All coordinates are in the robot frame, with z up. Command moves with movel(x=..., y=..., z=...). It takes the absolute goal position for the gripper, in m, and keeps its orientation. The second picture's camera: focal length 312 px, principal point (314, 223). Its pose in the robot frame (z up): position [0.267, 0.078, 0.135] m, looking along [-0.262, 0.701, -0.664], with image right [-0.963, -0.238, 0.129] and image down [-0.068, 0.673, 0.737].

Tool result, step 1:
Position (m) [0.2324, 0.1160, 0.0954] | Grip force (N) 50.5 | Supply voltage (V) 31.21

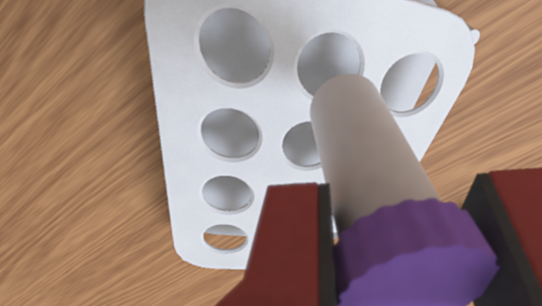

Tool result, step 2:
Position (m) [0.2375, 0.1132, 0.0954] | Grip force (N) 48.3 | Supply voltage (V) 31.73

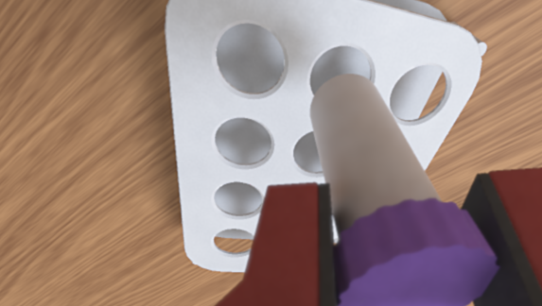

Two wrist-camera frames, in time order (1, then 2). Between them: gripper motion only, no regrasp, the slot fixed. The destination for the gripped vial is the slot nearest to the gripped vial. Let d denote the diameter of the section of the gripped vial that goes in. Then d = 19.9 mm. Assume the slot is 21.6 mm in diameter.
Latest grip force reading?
48.3 N

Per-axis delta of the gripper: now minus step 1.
[0.0051, -0.0028, 0.0000]

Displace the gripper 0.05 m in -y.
movel(x=0.2375, y=0.0632, z=0.0954)
